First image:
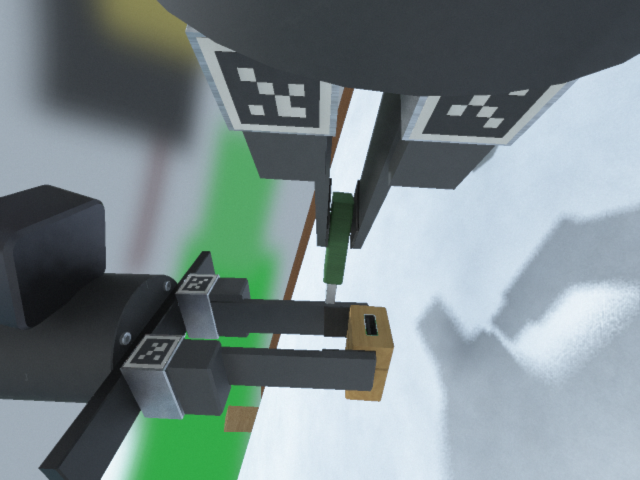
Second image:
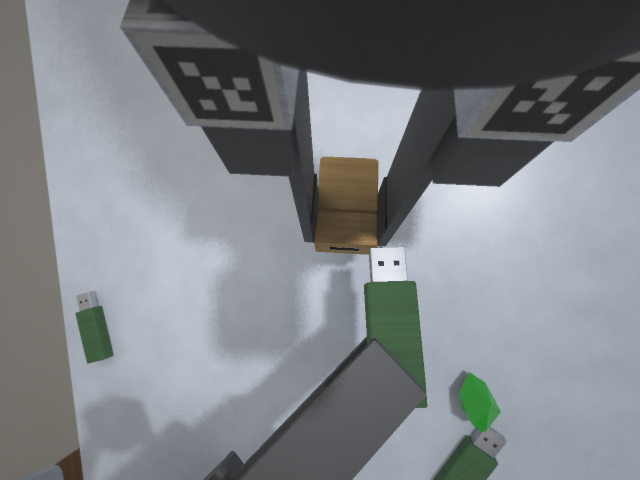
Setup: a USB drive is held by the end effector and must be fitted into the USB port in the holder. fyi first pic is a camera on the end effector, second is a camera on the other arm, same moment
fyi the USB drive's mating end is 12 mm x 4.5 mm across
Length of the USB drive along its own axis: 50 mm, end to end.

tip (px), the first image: [329, 296]
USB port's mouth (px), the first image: [370, 324]
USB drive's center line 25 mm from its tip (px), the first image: [335, 250]
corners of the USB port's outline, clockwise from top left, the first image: [364, 314], [374, 315], [377, 335], [366, 334]
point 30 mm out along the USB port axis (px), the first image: [380, 270]
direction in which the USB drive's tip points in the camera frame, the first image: [-0.10, 0.91, 0.41]
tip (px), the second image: [386, 248]
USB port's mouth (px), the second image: [344, 248]
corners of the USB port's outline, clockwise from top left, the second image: [329, 246], [359, 248], [358, 251], [329, 249]
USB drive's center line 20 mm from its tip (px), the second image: [390, 306]
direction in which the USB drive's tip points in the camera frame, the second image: [-0.03, -0.98, 0.21]
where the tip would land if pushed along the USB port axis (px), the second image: [386, 239]
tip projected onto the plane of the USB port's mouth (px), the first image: [329, 301]
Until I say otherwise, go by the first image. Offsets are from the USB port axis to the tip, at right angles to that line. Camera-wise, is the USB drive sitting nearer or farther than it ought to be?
farther
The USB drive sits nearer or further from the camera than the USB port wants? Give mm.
Further, 11.2 mm.
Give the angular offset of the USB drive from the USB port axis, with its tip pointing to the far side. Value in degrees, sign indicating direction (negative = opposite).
-6
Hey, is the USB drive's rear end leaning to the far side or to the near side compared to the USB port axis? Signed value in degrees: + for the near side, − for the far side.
-6
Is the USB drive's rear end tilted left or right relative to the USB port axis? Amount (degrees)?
right, 2°
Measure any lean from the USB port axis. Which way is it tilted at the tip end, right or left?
left
